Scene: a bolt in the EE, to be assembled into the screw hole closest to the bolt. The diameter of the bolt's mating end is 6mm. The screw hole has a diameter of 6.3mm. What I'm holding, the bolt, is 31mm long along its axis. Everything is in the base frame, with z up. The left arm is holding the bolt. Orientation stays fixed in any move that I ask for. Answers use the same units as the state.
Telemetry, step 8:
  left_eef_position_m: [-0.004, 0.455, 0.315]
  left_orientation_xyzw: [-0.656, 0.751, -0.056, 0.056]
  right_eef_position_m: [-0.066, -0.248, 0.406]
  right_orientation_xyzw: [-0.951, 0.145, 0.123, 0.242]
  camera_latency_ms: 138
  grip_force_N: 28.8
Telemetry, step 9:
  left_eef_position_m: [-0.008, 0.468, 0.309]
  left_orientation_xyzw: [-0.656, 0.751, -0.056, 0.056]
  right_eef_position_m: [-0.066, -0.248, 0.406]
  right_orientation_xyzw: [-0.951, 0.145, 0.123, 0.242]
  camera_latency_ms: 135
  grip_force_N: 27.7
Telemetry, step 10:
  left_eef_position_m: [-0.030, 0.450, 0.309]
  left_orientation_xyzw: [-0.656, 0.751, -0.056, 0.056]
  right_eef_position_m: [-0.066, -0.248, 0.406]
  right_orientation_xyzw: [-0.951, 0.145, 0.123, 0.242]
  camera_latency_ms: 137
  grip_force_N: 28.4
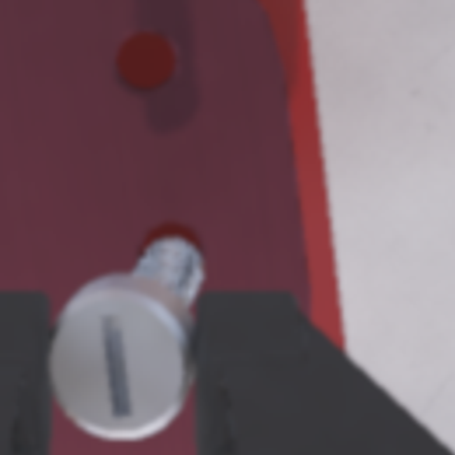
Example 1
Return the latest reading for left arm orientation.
[-0.656, 0.751, -0.056, 0.056]
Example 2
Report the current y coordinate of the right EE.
-0.248 m
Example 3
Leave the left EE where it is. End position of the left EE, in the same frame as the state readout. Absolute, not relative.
[-0.030, 0.450, 0.309]
